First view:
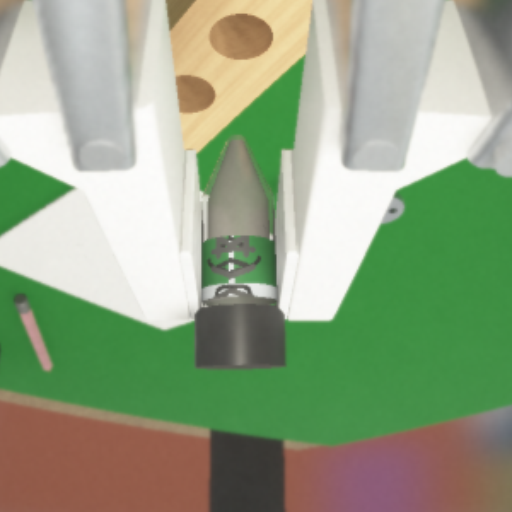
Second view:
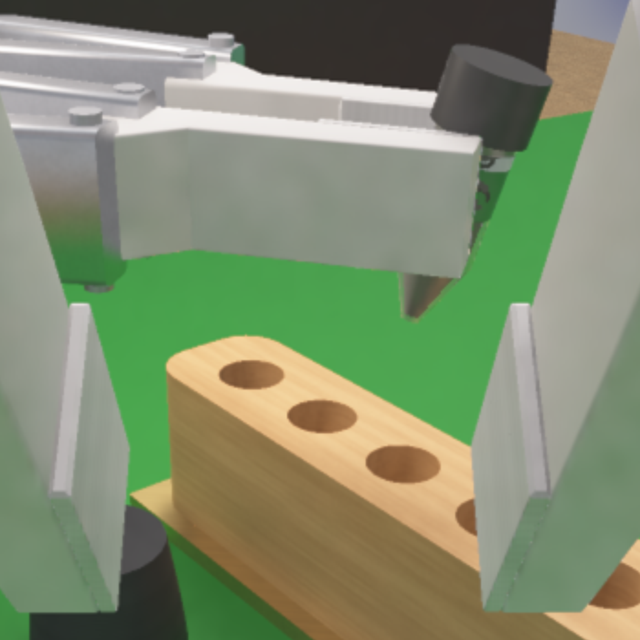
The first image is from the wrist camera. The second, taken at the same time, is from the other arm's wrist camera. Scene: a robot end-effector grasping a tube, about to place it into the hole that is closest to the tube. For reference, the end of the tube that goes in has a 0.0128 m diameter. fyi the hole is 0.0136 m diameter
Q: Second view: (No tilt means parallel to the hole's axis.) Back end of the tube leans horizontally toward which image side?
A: Right

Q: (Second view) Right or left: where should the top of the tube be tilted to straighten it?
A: left

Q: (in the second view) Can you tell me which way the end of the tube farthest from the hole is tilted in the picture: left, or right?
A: Right

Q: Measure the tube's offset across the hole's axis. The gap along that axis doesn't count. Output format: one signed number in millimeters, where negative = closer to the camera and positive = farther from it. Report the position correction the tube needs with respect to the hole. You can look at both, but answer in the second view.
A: 0.7

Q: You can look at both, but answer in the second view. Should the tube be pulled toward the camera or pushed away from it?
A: pushed

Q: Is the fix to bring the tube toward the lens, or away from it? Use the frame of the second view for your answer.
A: Away from the lens, 0.7 mm.

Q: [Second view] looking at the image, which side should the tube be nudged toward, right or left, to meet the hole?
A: right
